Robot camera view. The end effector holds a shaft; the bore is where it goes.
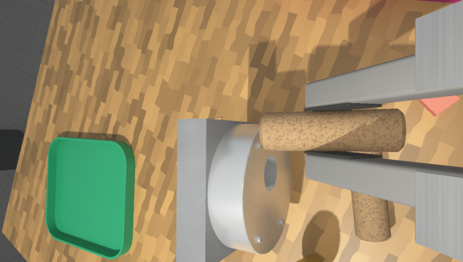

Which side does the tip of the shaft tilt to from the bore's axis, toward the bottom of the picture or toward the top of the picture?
Down
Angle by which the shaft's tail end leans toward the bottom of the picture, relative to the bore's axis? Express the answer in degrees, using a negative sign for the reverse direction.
-2
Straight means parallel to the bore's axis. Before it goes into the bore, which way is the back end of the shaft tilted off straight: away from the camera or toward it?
The back end is tilted 11° away from the camera.
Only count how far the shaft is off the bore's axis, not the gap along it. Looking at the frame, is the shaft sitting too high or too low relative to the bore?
Too high
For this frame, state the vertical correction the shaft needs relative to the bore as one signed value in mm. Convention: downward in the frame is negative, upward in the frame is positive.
-26 mm
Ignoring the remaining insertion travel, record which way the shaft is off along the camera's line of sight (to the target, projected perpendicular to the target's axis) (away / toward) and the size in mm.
Toward, 25 mm
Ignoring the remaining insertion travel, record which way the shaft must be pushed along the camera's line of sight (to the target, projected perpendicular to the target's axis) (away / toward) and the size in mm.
Away, 25 mm
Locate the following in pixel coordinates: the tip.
(262,131)
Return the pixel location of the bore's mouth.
(270,173)
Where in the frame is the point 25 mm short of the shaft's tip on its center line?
(306,131)
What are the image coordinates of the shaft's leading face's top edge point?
(263,116)
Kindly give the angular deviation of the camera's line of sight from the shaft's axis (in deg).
77
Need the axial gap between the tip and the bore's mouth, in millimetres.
4
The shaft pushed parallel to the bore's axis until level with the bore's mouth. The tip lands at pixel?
(256,131)
